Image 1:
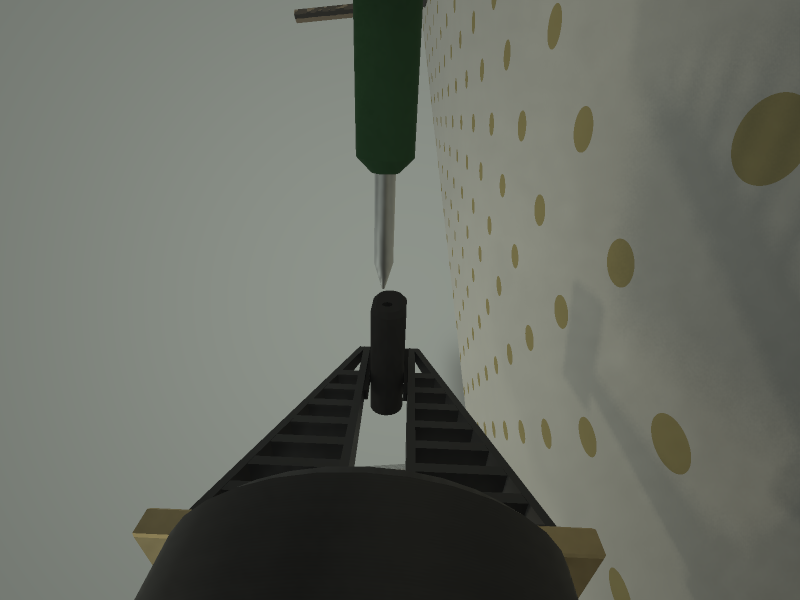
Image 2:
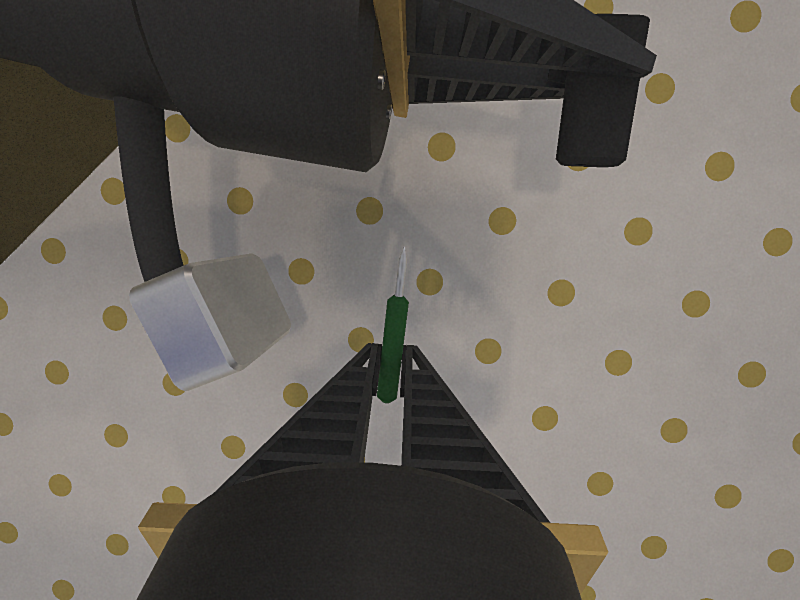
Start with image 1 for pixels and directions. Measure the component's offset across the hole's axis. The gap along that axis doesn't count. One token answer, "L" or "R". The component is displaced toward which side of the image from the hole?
L
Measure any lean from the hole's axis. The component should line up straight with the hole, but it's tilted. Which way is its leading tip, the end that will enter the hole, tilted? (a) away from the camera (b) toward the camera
a
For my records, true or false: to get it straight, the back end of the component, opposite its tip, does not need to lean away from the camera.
False
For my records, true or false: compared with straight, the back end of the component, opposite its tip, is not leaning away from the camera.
True
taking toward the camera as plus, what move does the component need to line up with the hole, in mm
-57.6 mm
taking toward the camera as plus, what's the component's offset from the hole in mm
+57.6 mm
